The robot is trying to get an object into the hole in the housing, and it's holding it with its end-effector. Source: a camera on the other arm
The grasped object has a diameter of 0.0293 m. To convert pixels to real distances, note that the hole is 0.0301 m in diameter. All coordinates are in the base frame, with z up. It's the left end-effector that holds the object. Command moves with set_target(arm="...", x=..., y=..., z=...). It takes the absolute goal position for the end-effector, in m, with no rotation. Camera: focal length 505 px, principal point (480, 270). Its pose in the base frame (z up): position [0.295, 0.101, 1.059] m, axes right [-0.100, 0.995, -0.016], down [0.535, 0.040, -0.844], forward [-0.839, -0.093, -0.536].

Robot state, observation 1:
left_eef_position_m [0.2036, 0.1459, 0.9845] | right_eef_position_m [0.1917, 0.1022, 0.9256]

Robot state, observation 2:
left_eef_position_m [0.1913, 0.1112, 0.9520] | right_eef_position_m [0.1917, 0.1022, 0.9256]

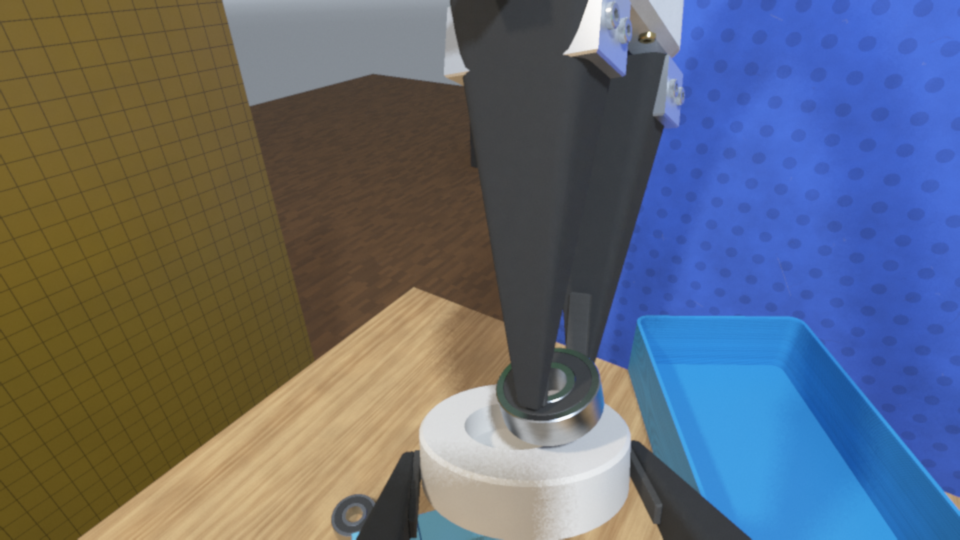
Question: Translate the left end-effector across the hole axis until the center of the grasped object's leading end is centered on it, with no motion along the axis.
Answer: set_target(arm="left", x=0.1864, y=0.1000, z=0.9494)
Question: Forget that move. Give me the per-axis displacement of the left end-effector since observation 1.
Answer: [-0.0123, -0.0347, -0.0325]
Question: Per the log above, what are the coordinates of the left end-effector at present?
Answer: [0.1913, 0.1112, 0.9520]
